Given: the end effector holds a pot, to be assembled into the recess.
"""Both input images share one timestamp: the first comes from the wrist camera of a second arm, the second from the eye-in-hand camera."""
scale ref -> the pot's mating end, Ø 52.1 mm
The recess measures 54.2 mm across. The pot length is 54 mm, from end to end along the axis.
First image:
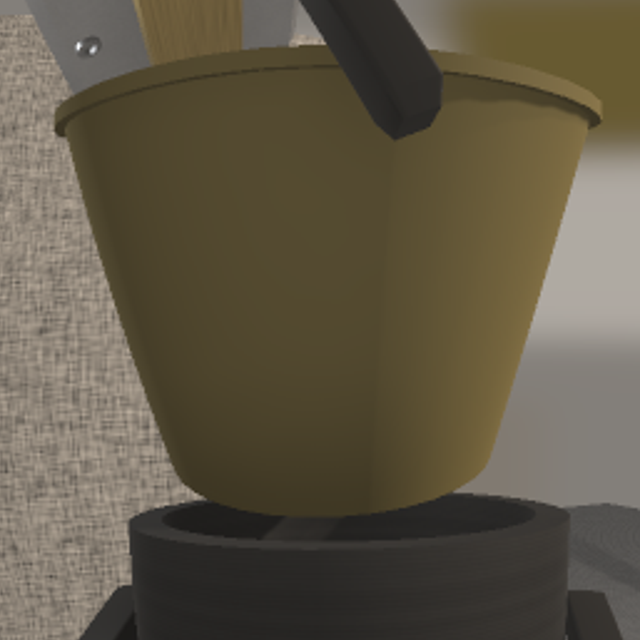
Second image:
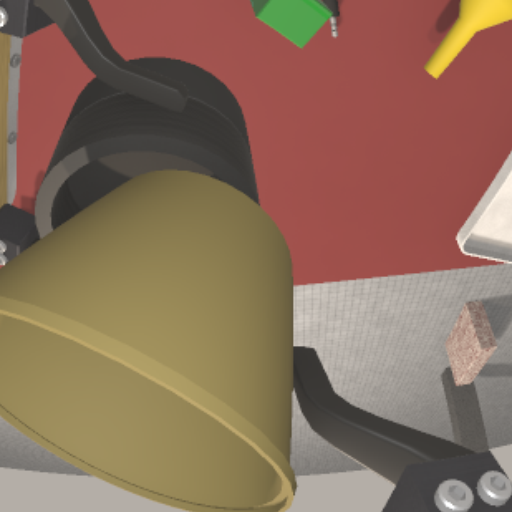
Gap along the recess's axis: 9.7 mm
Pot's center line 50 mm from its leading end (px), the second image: (103, 425)
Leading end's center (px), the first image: (331, 442)
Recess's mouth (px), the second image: (146, 231)
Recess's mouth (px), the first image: (348, 510)
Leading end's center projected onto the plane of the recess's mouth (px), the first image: (332, 501)
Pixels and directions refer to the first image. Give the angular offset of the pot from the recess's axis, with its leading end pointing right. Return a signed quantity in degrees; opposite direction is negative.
1.2
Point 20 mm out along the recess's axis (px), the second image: (140, 289)
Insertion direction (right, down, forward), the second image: [0.04, -0.80, 0.60]
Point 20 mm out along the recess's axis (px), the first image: (347, 372)
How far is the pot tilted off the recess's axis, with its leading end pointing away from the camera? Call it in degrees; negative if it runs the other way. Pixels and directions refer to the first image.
20.6
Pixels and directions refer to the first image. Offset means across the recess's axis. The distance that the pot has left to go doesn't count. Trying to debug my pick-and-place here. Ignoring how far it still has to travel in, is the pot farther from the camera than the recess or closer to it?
Farther
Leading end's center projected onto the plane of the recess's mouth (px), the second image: (193, 229)
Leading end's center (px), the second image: (193, 256)
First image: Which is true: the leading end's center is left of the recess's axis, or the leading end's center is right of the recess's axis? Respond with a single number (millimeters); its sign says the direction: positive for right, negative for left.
-2.6
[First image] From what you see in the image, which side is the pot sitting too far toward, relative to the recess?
The left
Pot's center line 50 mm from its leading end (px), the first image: (327, 126)
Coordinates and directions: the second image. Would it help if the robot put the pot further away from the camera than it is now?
Yes
